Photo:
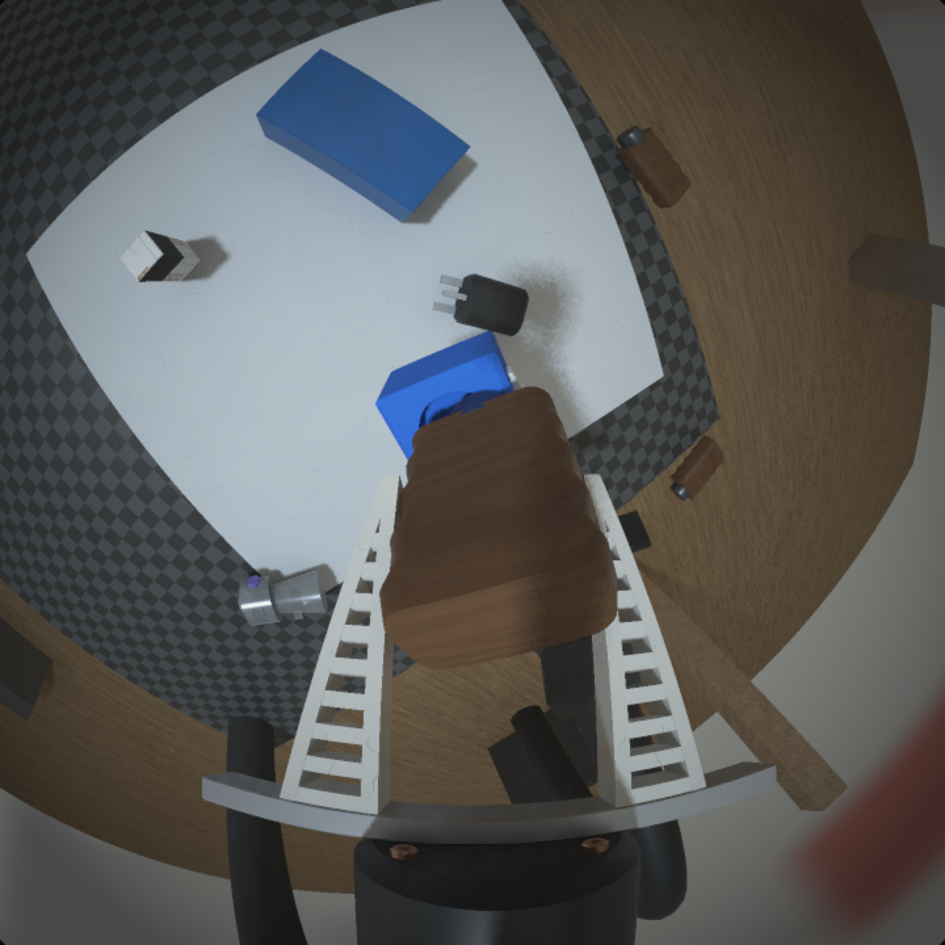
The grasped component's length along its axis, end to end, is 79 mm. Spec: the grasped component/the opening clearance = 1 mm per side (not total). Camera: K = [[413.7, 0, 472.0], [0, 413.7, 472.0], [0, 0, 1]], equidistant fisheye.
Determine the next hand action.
Shift the grasped component 9 mm left and 2 mm away from the camera. Then slide it straight in.
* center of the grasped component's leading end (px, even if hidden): (486, 425)
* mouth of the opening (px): (459, 428)
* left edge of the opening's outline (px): (419, 429)
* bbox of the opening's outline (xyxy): [419, 391, 500, 463]
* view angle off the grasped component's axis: 28°
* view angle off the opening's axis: 28°
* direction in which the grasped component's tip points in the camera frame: [-0.01, -0.56, 0.83]
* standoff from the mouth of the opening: 2 mm
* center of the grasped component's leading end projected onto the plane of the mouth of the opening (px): (486, 422)
